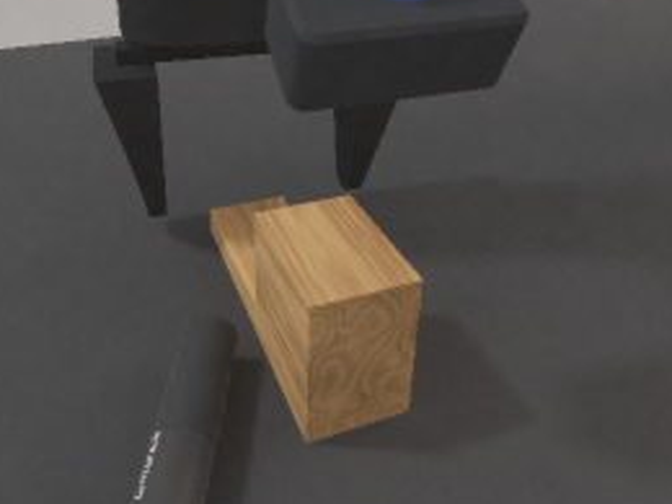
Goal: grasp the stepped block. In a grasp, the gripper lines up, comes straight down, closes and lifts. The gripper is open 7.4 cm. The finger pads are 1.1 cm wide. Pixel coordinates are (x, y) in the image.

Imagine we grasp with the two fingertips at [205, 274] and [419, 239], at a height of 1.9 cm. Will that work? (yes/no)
yes
